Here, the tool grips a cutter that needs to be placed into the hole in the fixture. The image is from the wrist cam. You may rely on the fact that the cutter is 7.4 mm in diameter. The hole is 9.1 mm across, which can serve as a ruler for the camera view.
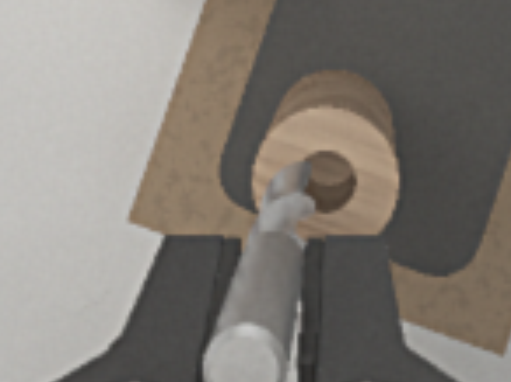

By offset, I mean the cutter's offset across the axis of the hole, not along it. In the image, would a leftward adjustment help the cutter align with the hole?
No
